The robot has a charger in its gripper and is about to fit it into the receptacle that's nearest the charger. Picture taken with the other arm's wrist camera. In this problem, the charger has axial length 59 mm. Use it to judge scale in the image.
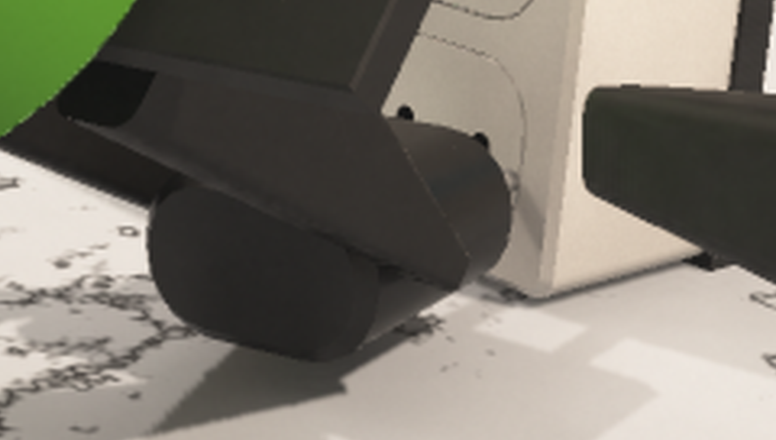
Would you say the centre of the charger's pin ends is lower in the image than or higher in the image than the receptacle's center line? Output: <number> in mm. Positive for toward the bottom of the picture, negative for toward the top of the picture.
7.0
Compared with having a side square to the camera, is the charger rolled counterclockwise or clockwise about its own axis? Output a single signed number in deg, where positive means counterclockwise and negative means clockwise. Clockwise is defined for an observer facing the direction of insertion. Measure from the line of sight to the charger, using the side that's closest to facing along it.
-31
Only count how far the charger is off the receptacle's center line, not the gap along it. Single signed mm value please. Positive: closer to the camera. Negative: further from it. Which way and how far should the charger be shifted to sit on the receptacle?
-6.3
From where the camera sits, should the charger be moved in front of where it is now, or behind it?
behind
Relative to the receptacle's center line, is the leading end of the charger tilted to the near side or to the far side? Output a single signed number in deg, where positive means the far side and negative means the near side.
15
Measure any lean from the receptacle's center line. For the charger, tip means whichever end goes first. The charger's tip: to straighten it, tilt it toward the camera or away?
Toward, by 15°.
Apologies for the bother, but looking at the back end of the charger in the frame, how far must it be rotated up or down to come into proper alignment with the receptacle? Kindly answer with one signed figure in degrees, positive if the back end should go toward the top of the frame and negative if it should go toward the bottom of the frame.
+8°
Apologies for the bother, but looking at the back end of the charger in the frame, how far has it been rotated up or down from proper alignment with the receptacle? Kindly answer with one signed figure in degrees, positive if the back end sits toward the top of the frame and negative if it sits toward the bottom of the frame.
-8°
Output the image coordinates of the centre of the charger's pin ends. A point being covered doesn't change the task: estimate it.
(459, 170)
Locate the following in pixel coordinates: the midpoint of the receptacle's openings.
(442, 131)
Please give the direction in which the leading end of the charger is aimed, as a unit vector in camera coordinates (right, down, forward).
[0.40, -0.16, 0.90]
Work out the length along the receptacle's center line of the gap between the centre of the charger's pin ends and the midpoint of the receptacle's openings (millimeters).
3.3 mm
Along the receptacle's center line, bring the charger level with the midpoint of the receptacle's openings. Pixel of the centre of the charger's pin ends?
(473, 168)
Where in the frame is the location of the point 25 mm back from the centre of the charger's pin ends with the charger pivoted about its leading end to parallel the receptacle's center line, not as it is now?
(345, 191)
